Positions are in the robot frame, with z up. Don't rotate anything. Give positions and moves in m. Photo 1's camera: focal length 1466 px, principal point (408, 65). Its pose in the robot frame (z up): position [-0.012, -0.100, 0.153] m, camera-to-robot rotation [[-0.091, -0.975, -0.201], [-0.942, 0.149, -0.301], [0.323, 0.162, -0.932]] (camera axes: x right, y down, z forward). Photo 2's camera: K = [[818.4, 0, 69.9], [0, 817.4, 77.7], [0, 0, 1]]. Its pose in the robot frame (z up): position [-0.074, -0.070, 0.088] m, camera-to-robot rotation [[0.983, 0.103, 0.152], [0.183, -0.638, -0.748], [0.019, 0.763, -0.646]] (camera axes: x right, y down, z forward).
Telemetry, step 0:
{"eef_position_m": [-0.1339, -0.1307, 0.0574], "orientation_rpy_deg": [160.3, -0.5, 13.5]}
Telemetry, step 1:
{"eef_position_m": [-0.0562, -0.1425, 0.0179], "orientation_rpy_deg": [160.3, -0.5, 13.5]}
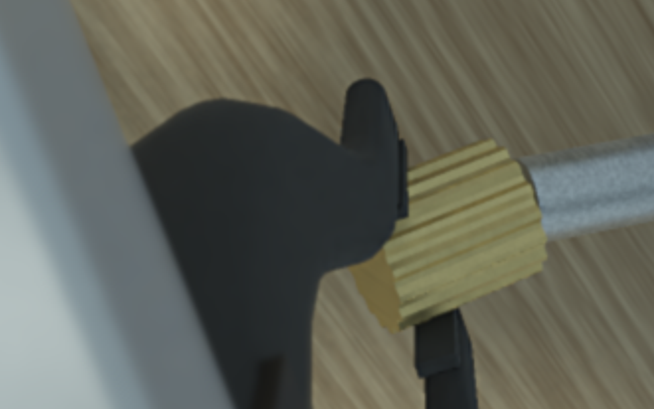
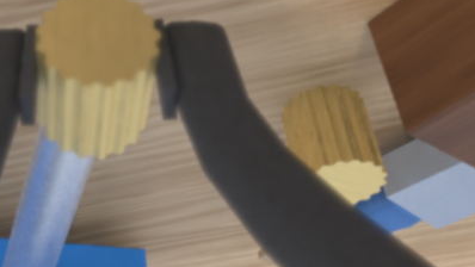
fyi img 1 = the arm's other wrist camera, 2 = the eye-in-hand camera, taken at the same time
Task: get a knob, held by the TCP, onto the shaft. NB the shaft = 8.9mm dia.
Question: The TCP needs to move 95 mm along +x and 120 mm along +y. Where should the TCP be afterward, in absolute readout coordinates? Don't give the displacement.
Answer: [0.0388, -0.0225, 0.0179]
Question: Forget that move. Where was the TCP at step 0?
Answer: [-0.1339, -0.1307, 0.0574]
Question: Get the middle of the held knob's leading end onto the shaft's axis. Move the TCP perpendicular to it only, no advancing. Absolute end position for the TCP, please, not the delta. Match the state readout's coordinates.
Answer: [-0.0572, -0.1425, 0.0144]
